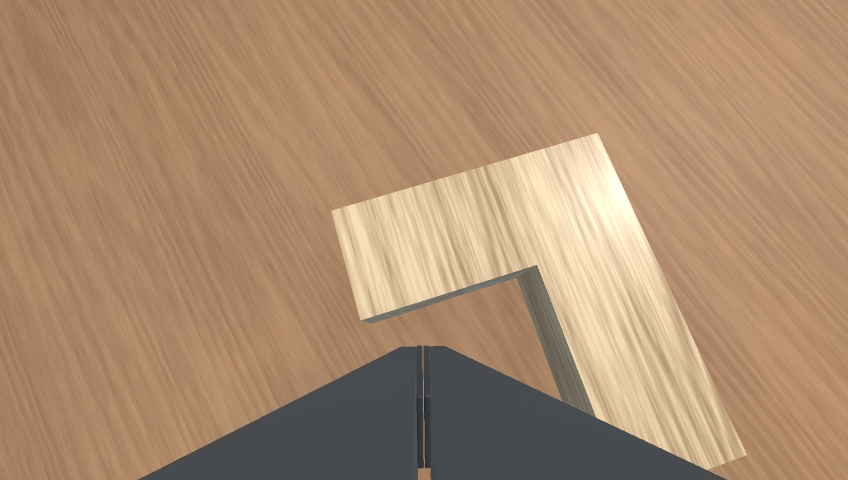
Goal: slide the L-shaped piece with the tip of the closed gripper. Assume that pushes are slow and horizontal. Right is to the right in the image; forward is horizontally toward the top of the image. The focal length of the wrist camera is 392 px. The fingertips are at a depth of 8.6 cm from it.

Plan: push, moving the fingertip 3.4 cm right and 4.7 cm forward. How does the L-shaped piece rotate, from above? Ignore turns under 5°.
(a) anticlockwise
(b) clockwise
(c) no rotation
b

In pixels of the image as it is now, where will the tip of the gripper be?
(560, 180)

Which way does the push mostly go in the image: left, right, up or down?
up

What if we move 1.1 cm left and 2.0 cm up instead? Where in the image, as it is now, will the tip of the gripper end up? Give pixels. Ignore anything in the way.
(359, 391)
